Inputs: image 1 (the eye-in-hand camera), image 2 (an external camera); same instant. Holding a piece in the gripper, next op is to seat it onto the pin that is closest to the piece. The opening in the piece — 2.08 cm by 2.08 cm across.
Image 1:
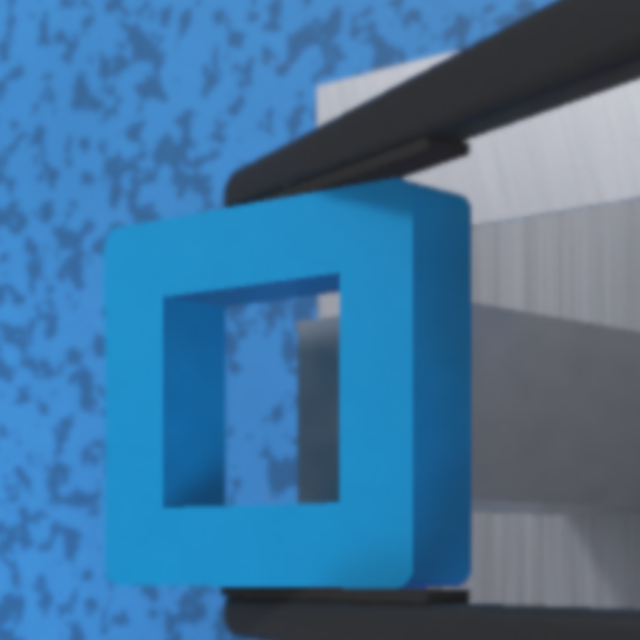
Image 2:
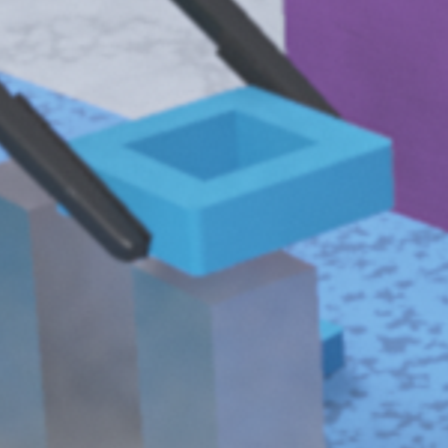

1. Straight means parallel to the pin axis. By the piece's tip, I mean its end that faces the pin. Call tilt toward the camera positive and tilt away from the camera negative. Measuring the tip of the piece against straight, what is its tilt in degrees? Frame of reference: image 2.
+2°
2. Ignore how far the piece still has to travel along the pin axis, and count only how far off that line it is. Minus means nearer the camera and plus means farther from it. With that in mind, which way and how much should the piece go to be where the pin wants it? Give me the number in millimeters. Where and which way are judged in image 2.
+0.8 mm
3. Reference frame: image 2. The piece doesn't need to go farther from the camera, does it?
Yes, it does.
